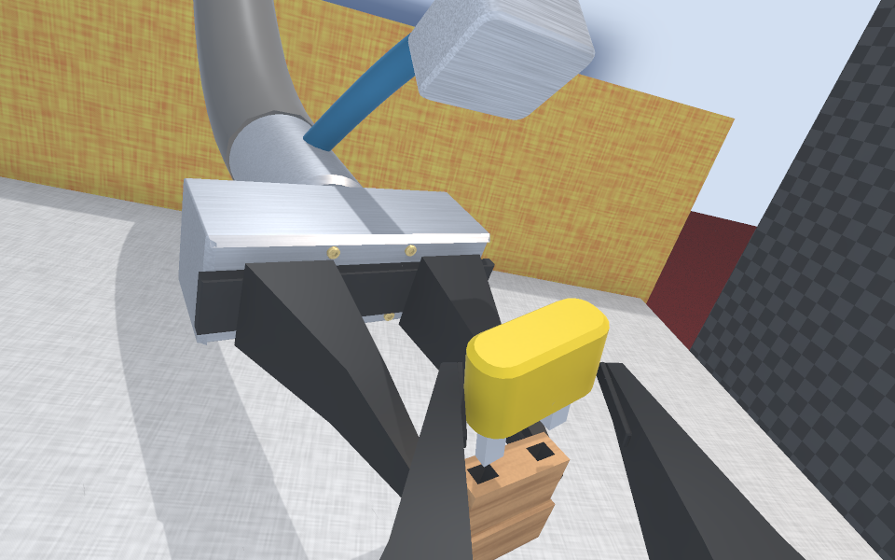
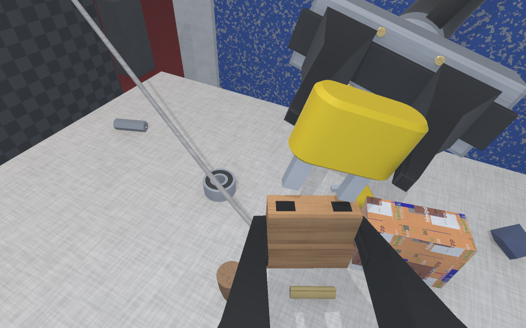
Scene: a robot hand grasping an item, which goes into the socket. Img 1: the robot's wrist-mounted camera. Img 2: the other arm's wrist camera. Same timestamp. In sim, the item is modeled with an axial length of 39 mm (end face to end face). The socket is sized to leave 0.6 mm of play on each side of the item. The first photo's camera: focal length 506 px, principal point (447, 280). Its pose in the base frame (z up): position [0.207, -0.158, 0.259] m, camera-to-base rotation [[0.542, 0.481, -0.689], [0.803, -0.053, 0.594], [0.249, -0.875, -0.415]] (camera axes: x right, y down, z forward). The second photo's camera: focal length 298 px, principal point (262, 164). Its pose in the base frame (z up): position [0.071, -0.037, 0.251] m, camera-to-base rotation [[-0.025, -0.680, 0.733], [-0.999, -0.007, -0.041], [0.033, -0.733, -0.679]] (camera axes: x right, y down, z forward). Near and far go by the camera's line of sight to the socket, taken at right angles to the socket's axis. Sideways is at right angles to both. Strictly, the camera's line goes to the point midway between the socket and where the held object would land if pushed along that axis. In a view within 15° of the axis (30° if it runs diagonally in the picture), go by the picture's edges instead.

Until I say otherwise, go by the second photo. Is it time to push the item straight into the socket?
Not yet. Swing the item's back end 15° to the left and 6° nearer to the camera, pivoting on its leading end. Then guide it straight in.
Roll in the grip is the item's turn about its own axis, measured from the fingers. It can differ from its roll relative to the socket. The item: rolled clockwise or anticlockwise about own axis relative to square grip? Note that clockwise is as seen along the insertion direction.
Anticlockwise
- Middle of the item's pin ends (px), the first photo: (522, 438)
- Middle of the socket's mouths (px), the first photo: (513, 461)
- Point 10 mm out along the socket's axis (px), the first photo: (524, 435)
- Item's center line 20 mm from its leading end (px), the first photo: (531, 388)
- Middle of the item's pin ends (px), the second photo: (317, 192)
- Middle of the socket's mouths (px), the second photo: (313, 206)
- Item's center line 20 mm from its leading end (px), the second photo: (343, 151)
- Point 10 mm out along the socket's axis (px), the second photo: (317, 188)
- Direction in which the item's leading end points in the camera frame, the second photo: [-0.31, 0.72, 0.62]
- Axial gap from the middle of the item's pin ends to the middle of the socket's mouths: 8.4 mm
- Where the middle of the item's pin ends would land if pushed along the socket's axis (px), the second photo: (313, 206)
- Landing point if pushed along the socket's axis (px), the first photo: (512, 460)
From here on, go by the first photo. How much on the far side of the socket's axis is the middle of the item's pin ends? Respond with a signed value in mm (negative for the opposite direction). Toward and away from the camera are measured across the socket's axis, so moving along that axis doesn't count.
0.2
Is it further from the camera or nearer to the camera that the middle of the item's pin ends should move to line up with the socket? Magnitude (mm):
0.2 mm nearer
